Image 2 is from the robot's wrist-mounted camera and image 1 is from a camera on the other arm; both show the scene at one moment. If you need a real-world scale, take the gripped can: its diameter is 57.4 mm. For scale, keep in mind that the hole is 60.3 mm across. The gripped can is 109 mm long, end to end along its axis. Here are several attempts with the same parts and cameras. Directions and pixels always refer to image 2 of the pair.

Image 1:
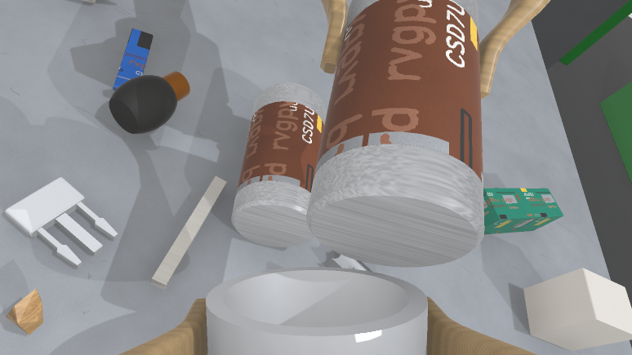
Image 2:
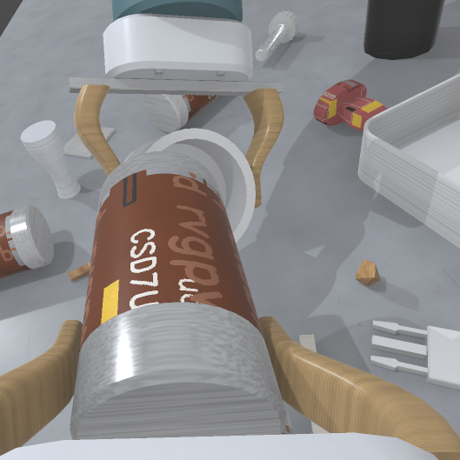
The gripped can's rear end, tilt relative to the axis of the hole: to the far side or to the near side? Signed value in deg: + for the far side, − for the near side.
-10
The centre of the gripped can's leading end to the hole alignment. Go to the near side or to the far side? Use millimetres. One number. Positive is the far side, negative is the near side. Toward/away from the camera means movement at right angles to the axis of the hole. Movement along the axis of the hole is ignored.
24.6

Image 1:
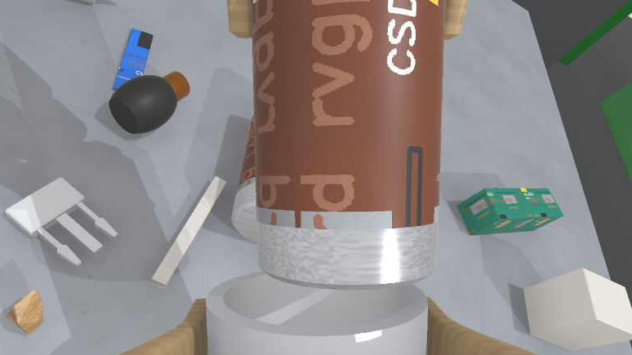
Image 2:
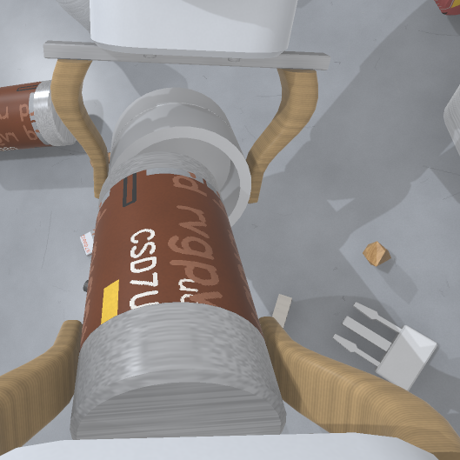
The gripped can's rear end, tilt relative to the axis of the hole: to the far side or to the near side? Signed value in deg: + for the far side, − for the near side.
0
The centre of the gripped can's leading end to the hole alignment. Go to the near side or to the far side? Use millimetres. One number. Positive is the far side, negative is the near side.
1.7

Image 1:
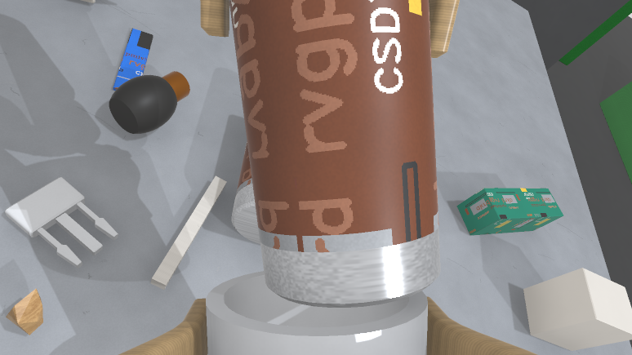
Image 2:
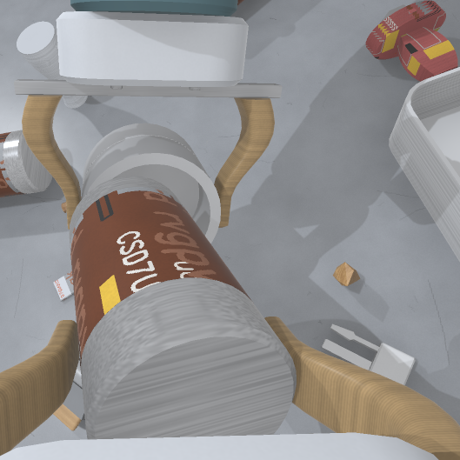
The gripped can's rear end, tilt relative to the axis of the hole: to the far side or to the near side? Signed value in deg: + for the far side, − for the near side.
-2

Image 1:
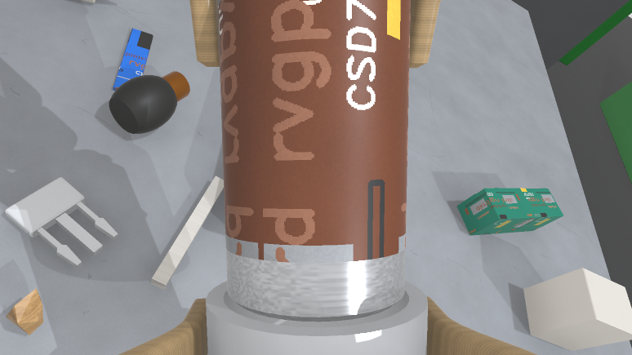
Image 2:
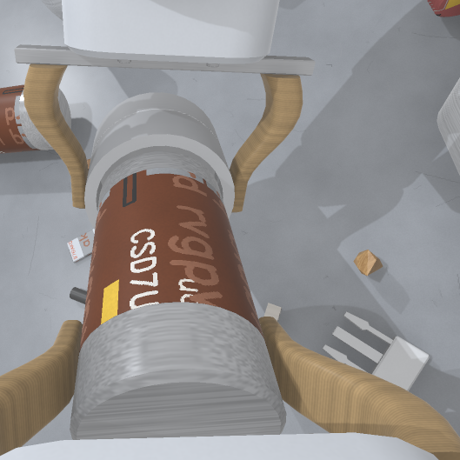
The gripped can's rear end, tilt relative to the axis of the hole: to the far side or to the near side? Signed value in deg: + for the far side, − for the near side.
0
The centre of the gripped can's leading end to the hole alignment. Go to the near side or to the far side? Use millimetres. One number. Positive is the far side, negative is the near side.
0.0

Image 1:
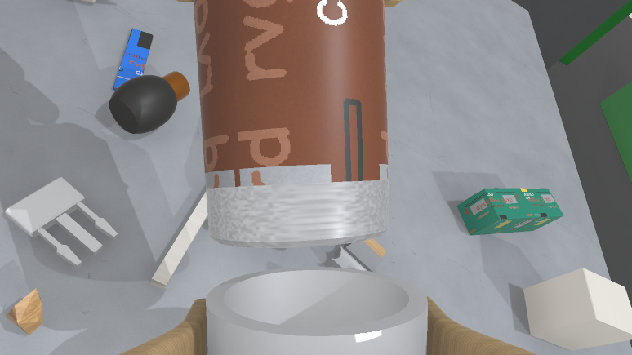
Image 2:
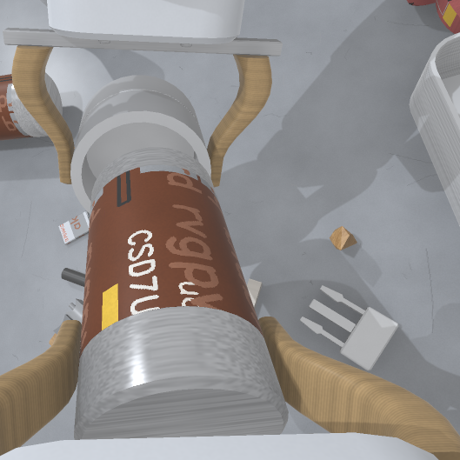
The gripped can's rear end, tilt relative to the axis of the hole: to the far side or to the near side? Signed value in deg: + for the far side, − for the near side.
2

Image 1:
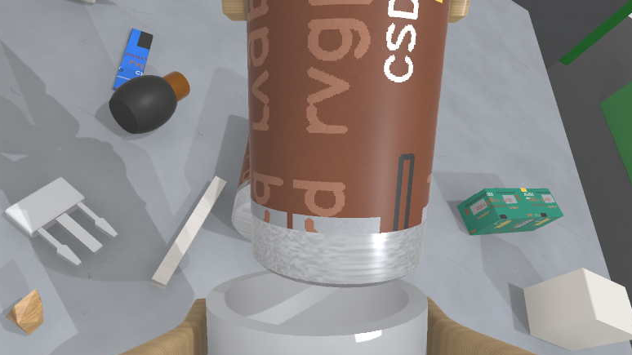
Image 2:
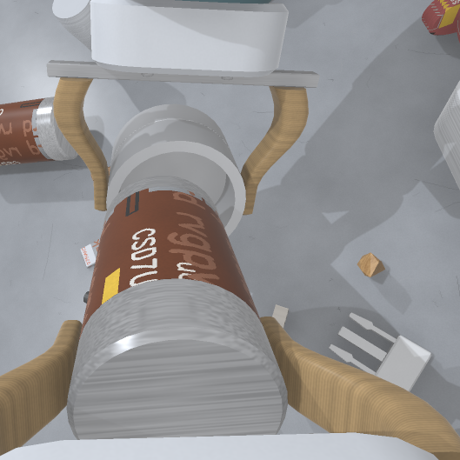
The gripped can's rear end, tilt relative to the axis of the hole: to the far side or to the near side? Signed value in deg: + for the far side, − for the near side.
-9
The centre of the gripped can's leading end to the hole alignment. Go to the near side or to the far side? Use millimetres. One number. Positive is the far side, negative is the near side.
-5.2
